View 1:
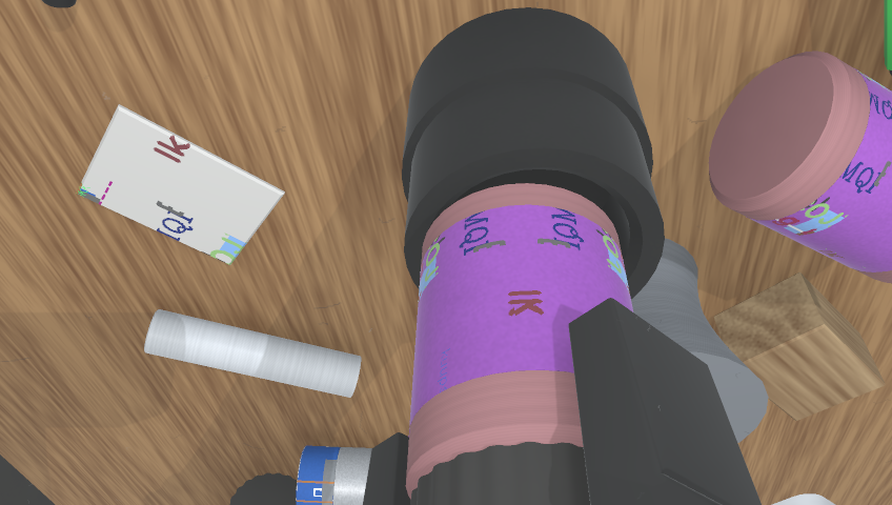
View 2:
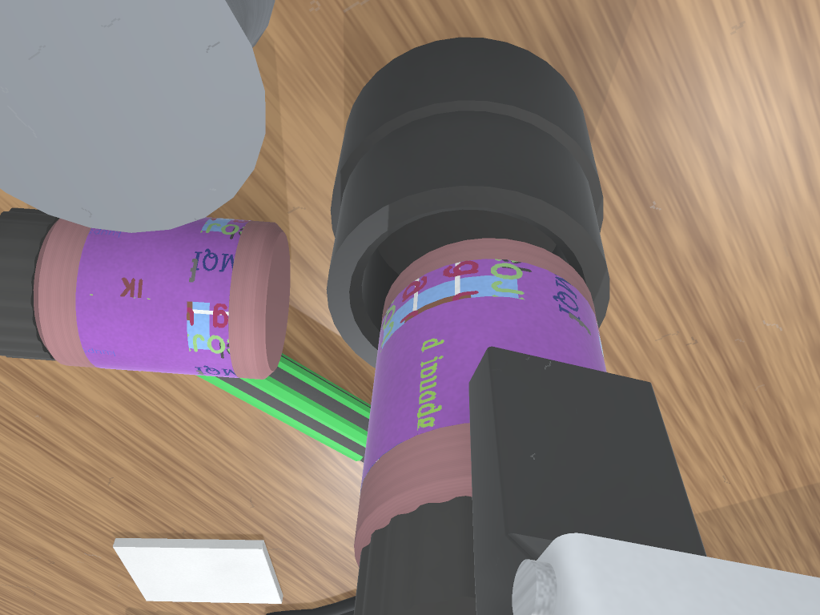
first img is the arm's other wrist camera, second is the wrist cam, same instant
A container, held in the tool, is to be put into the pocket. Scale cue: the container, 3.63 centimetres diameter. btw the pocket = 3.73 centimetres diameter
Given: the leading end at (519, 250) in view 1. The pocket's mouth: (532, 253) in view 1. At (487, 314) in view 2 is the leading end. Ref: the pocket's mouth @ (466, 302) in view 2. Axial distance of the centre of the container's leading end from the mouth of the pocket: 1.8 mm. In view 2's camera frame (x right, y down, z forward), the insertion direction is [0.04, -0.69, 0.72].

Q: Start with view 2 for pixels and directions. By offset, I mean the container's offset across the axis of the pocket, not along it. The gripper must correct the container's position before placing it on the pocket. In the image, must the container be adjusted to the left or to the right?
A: To the left

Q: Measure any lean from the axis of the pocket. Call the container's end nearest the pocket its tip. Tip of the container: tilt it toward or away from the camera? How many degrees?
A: Toward, 2°

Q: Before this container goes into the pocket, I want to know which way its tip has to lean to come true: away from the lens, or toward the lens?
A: Toward the lens

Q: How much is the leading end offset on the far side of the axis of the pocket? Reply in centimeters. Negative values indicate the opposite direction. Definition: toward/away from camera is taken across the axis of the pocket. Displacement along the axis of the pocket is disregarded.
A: 0.1

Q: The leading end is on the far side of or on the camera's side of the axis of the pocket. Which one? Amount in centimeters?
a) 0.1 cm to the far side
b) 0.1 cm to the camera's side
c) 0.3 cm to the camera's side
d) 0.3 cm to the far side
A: a

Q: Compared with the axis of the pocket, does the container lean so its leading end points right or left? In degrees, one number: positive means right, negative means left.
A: 1

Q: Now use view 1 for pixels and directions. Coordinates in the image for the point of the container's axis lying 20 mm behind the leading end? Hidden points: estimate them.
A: (524, 336)

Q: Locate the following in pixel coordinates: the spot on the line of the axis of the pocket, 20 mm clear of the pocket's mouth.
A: (539, 335)

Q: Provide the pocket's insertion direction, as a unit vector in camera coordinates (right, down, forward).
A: [0.02, -0.70, 0.71]

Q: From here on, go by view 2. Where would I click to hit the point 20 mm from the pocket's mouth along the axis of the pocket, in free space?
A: (467, 390)

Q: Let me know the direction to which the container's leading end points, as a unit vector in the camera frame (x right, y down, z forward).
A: [0.06, -0.67, 0.74]

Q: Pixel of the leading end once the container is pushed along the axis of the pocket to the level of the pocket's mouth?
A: (486, 307)

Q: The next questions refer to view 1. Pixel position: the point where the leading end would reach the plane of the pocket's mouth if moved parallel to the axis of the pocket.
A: (518, 243)
